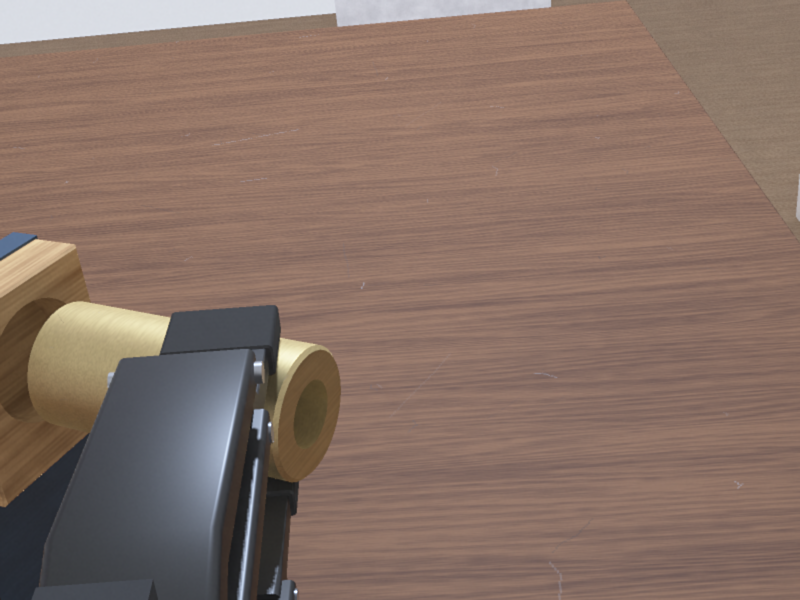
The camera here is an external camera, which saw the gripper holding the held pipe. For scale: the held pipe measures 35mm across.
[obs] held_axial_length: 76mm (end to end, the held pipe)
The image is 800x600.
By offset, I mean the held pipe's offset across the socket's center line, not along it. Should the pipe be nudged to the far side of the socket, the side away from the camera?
No
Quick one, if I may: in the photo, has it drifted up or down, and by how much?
Up, 0.8 mm
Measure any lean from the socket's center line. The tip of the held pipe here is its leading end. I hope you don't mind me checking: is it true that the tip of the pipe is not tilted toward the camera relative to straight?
No
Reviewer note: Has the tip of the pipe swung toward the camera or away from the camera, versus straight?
The tip has swung 2° toward the camera.
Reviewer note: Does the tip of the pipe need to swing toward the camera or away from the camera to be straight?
The tip needs to swing 2° away from the camera.
